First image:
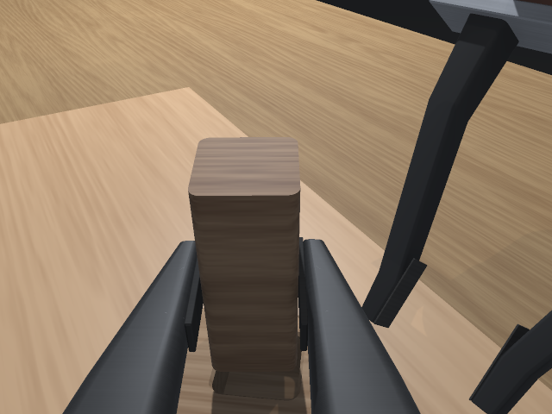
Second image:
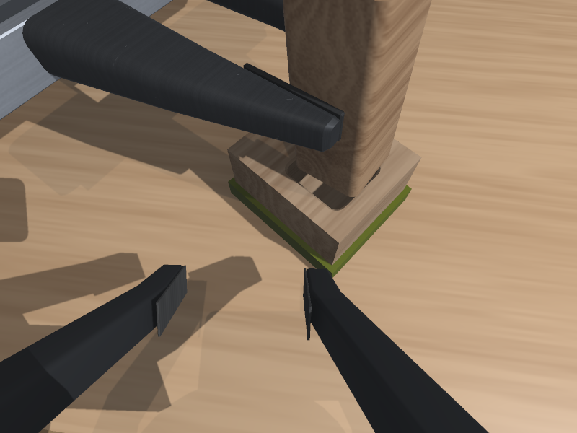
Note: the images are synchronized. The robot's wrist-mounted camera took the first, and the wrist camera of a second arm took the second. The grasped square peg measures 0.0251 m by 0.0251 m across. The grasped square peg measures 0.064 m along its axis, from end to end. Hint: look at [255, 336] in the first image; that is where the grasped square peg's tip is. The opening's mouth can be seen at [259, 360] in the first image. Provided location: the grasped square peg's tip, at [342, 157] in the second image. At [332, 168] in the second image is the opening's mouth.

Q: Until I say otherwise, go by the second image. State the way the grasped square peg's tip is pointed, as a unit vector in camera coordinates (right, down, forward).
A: [0.07, 0.49, 0.87]
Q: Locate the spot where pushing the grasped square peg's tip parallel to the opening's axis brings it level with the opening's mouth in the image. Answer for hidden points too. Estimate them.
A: [340, 169]
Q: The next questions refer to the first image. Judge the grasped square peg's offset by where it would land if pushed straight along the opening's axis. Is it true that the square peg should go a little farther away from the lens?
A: No
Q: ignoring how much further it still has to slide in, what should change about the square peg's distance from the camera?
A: make it closer
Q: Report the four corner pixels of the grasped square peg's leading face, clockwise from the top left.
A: [218, 306], [294, 306], [297, 371], [210, 371]
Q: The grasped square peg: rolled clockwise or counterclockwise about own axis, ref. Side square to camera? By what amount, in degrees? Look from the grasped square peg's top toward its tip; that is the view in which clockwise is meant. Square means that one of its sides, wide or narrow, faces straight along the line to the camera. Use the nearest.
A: 4° clockwise
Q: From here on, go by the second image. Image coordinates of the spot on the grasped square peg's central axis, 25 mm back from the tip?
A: [348, 103]
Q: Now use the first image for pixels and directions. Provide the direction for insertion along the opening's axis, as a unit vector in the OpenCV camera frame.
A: [0.01, 0.84, 0.54]
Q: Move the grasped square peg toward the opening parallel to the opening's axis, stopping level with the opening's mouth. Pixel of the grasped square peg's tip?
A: [256, 353]
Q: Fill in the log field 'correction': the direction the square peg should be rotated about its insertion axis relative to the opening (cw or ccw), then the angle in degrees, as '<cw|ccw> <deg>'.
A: cw 7
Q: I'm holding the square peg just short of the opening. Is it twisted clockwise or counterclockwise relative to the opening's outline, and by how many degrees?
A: Counterclockwise, 7 degrees.
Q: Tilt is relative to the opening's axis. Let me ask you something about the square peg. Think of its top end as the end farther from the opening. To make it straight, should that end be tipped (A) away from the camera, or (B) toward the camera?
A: A
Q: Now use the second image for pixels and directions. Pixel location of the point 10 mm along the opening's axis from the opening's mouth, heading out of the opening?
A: [335, 151]
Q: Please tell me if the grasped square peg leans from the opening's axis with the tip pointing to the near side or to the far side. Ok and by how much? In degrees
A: 2° to the near side
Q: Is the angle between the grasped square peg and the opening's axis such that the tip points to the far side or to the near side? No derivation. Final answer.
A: Near side
